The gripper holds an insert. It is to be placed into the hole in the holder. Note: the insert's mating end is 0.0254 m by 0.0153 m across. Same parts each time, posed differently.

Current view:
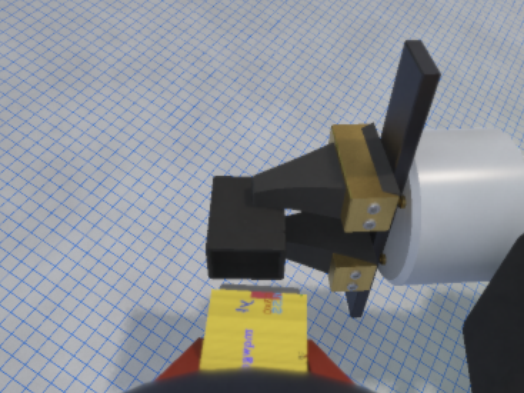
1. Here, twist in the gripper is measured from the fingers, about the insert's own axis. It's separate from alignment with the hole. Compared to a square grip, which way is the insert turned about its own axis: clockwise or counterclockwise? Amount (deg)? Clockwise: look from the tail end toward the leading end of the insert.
0 degrees
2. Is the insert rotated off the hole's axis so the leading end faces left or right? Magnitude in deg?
right, 3 degrees
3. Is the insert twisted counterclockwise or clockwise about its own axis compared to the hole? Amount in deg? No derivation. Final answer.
0 degrees
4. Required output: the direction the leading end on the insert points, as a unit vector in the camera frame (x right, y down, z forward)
[0.06, -0.76, 0.65]

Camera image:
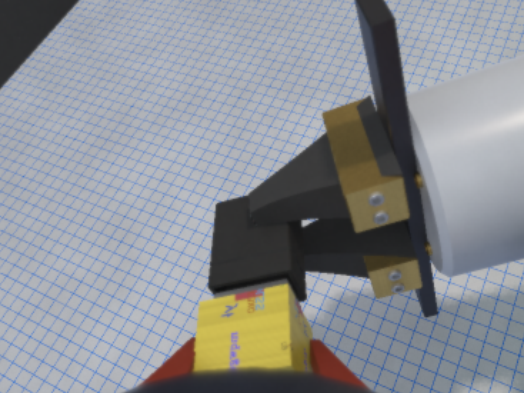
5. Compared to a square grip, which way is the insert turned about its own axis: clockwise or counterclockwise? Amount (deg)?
counterclockwise, 21 degrees
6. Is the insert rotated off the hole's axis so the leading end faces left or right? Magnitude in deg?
0 degrees
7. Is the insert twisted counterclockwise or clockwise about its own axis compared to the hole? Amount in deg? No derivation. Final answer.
0 degrees
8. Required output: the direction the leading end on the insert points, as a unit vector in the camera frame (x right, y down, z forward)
[0.00, -0.75, 0.66]

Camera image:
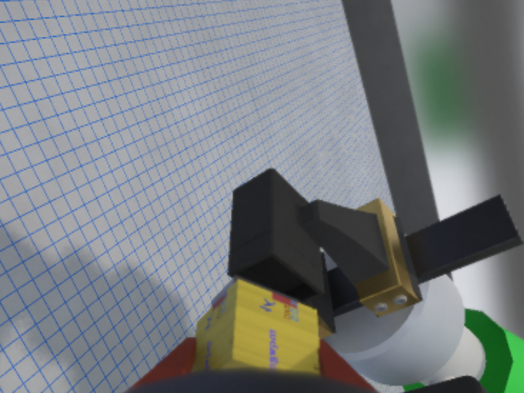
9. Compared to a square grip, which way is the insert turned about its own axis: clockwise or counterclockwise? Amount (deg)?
clockwise, 31 degrees
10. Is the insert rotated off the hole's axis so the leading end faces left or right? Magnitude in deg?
right, 1 degree
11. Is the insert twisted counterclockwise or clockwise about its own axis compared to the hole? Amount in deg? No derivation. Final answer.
counterclockwise, 19 degrees
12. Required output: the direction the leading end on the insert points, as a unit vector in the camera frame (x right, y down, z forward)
[0.02, -0.73, 0.68]

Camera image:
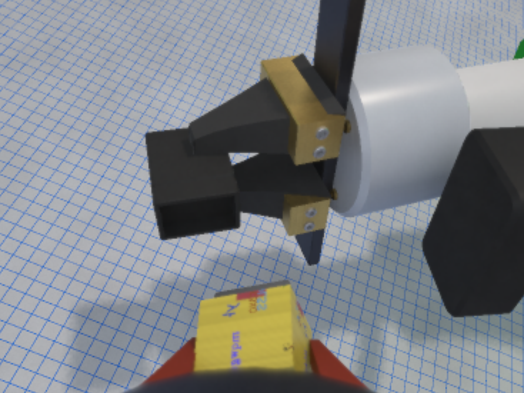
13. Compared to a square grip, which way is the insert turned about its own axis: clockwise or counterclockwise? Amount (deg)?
counterclockwise, 19 degrees
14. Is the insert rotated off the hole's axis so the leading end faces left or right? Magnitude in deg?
right, 13 degrees
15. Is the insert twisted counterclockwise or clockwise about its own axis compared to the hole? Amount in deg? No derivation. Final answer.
counterclockwise, 19 degrees
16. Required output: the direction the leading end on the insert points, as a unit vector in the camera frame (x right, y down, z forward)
[0.01, -0.76, 0.65]

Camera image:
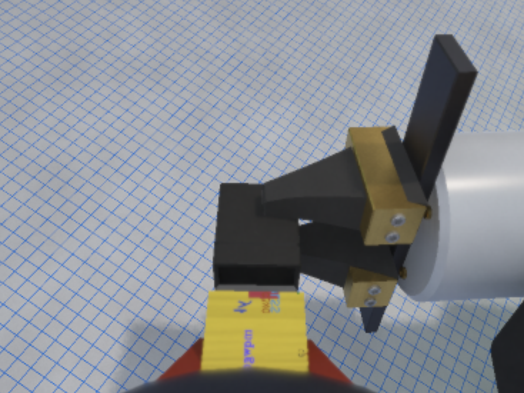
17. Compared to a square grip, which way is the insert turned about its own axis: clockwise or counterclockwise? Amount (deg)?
0 degrees
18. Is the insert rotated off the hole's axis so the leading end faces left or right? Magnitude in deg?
0 degrees
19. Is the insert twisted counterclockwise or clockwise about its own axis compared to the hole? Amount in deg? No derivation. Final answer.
0 degrees
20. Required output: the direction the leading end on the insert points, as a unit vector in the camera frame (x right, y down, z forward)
[0.01, -0.76, 0.65]

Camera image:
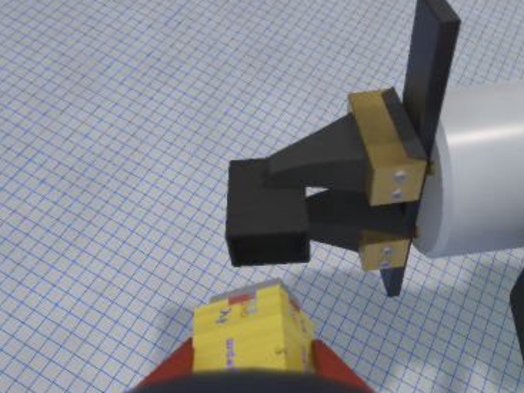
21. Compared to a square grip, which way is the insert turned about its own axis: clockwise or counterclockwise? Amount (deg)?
counterclockwise, 26 degrees
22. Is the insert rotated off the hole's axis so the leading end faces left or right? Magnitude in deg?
left, 2 degrees
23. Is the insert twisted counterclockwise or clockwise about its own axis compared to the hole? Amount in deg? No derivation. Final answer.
counterclockwise, 20 degrees
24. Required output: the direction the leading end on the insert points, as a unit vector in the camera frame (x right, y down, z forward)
[-0.05, -0.80, 0.60]
